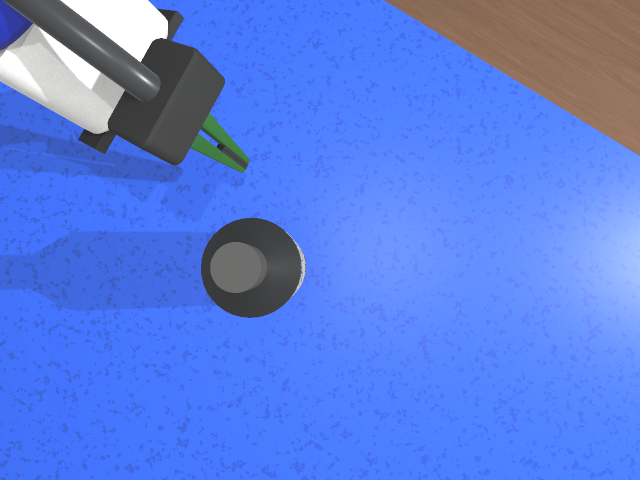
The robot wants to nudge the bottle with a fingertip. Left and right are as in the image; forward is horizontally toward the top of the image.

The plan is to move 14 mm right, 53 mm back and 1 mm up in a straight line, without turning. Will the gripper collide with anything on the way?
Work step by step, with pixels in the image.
Path of the gripper's tip: (244, 165) to (259, 228)
Height above the table: 45 mm to 46 mm
After 49 mm, a finger hits the bottle at (256, 228).
Answer: Yes.
